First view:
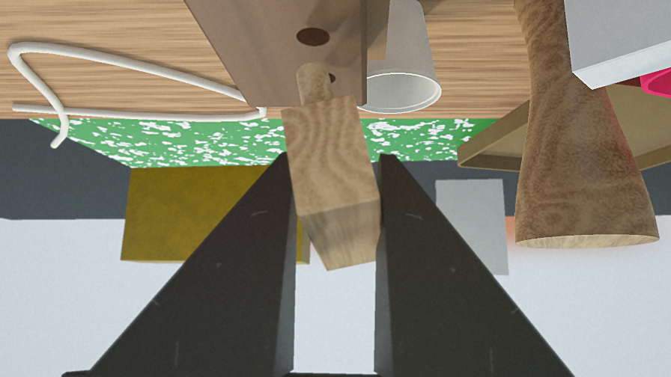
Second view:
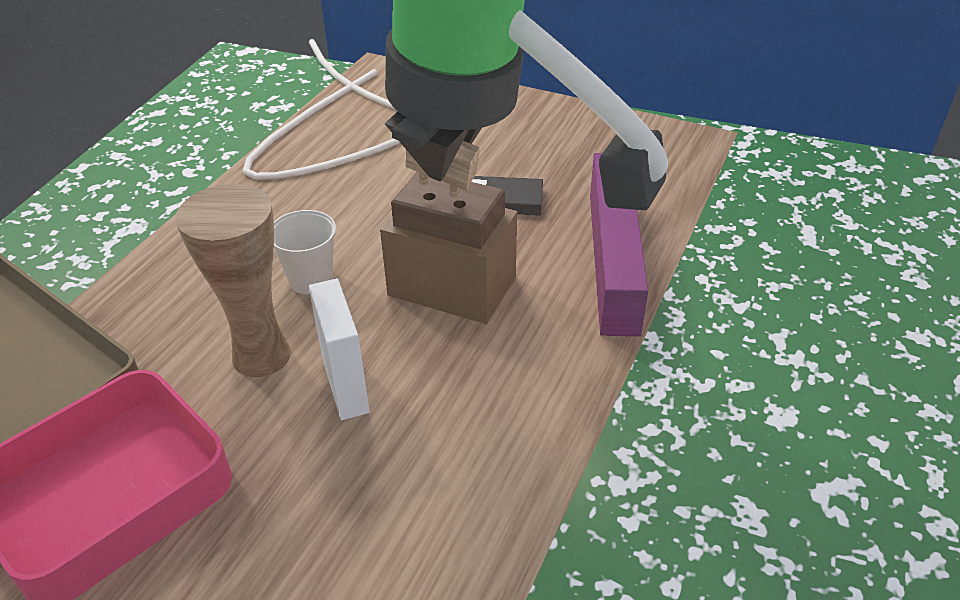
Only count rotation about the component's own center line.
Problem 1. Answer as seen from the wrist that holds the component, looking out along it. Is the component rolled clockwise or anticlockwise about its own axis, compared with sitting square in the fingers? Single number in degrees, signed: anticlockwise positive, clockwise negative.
6.9
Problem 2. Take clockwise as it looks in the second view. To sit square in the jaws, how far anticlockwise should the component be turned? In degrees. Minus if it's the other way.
-6.9
